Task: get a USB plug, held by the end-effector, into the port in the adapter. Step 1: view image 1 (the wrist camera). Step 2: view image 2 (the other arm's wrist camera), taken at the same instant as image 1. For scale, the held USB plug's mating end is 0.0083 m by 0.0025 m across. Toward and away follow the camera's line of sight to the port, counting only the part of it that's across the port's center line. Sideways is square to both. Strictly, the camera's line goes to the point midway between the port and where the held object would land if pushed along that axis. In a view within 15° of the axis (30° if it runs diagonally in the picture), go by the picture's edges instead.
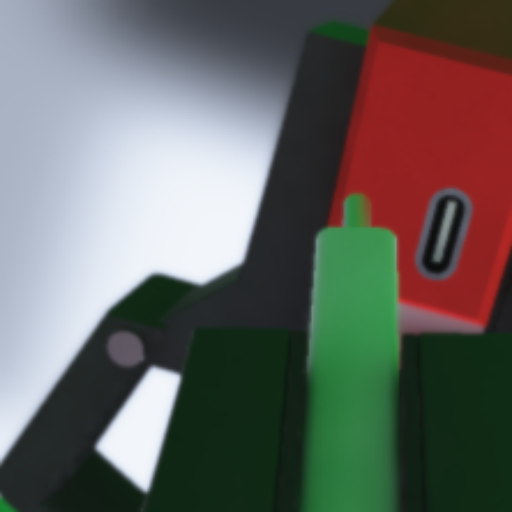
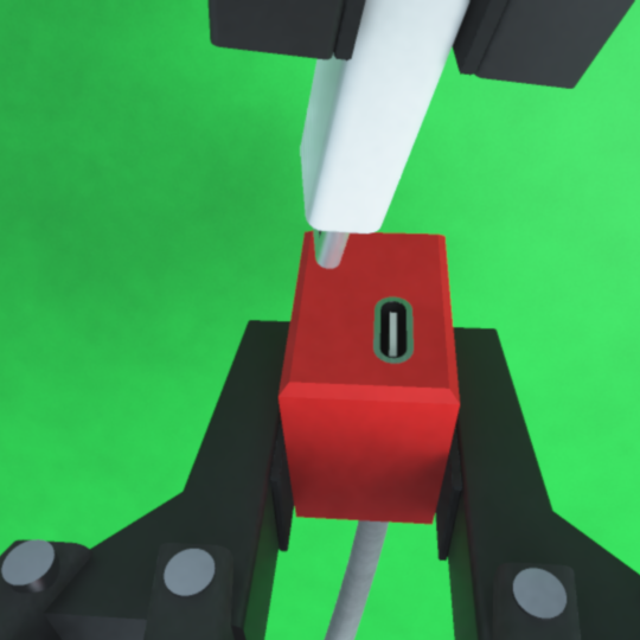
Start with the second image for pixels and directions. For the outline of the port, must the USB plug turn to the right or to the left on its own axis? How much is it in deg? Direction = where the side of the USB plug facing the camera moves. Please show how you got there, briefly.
Across its leading end, its midline runs from (313, 236) to (337, 237)
Matched to the port, that would run from (313, 234) to (337, 239)
So it's rolled about 10° to the right
Answer: left, 10°
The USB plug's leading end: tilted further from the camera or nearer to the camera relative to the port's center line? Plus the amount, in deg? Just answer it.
further, 12°
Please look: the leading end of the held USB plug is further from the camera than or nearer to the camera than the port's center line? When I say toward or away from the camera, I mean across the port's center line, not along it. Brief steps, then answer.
The second image: leading end at (325, 237), port at (393, 328)
The first image: leading end at (356, 229), port at (443, 235)
Let g be the gap along the axis, d the offset away from the second image's camera, and s the offset to the right in the second image
s ≈ -7.4 mm
In the second image it looks 8.8 mm out along the axis: 0.68 g + 0.73 d + 0.06 s = 8.8
In the first image it looks 2.3 mm out along the axis: 0.38 g - 0.92 d - 0.1 s = 2.3
Solving: g = 10.7 mm, d = 2.7 mm
Answer: further
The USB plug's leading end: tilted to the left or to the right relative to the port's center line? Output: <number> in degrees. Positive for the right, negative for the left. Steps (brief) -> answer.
Leading end at (325, 237)
20 mm back along its center line: (373, 65)
If it were straight, that would be at (317, 32)
The difference has a component of 57.5 px to the right
At about 13.16 px/mm, that's 57.5 / 13.16 = 4.4 mm
Its back end leans asin(4.4 / 20) = 13° that way, so its leading end points to the left
Answer: -13
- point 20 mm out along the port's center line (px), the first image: (412, 317)
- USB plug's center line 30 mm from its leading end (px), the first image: (351, 458)
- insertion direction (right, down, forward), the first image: [0.24, -0.48, 0.84]
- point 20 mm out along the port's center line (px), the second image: (405, 172)
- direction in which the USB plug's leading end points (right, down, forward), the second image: [-0.19, 0.49, 0.85]
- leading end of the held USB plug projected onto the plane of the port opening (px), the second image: (328, 310)
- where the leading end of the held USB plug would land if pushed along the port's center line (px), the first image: (377, 192)
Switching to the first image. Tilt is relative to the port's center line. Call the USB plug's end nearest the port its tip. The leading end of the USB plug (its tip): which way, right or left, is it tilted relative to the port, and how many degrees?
Left, 15°
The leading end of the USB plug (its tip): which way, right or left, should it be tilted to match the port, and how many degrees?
Right, 15°
